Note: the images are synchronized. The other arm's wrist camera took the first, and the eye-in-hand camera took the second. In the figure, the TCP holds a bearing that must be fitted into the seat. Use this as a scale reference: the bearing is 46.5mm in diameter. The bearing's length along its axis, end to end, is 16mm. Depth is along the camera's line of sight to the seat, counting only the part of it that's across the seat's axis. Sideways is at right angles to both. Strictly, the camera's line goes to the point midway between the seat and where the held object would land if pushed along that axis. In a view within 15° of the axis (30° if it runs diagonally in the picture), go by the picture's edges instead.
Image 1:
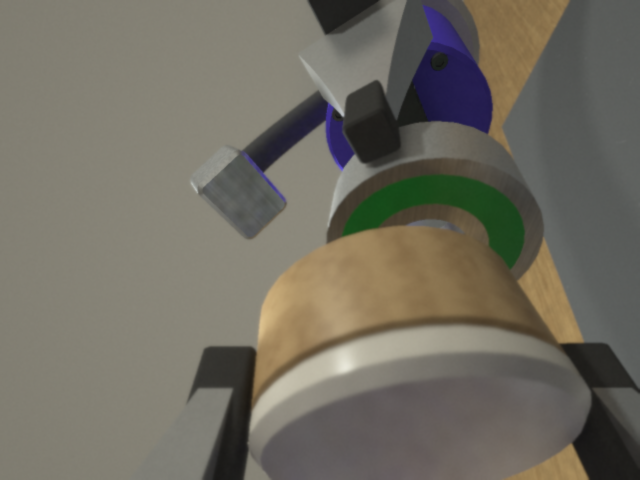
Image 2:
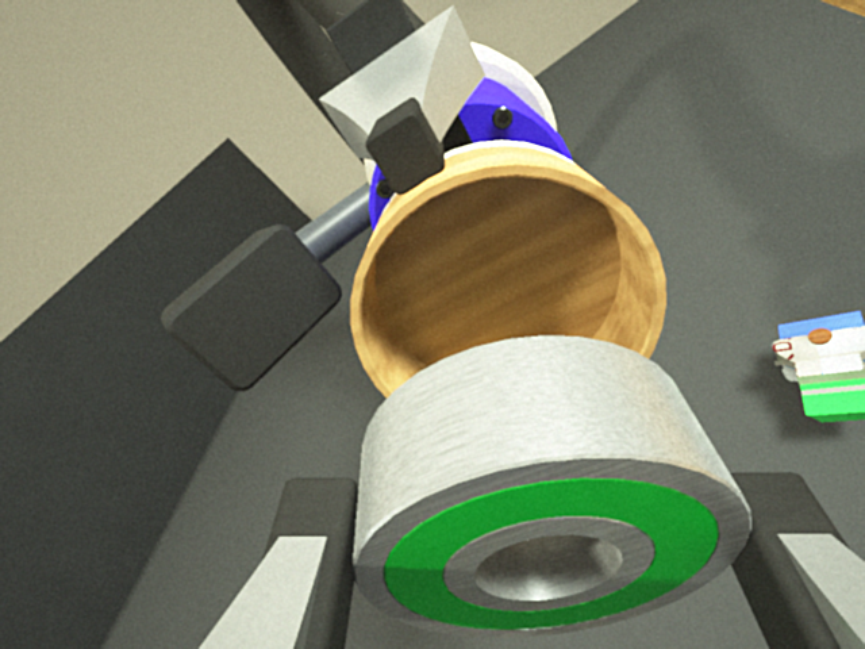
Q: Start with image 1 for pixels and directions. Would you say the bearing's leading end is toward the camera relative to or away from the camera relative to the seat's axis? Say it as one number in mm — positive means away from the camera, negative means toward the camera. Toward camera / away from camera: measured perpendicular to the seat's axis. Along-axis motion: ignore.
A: -1

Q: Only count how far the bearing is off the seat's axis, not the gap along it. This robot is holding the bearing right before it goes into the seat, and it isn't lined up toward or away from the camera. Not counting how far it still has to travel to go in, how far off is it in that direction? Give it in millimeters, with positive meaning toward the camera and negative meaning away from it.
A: +1 mm

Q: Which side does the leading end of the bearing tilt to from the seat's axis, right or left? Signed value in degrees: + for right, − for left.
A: -11

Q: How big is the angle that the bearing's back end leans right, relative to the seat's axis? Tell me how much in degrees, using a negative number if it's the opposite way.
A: 11

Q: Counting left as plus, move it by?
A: 13 mm

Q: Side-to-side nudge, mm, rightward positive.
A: -13 mm
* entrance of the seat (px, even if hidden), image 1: (385, 323)
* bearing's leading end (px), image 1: (427, 249)
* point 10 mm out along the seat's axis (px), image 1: (376, 287)
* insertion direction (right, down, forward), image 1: [0.06, 0.64, -0.76]
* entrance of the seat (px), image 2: (505, 325)
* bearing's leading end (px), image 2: (521, 455)
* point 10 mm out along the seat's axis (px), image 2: (512, 359)
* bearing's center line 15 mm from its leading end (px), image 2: (545, 559)
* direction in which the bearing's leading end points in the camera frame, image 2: [-0.05, -0.63, 0.77]
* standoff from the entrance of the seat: 15 mm
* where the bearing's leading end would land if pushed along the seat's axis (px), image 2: (509, 391)
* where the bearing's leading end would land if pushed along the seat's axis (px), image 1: (450, 302)
